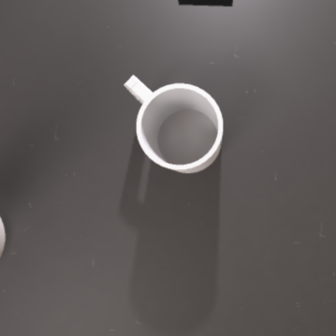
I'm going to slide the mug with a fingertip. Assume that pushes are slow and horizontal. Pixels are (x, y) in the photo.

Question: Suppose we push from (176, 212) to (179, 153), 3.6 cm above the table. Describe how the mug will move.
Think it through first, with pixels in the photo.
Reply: In the photo, it goes mostly up.
The center of mass is at (180, 130).
The push's line passes through the center of mass.
Pushing up, through the center of mass, slides it with almost no turn.
Answer: It slides along with almost no turn.
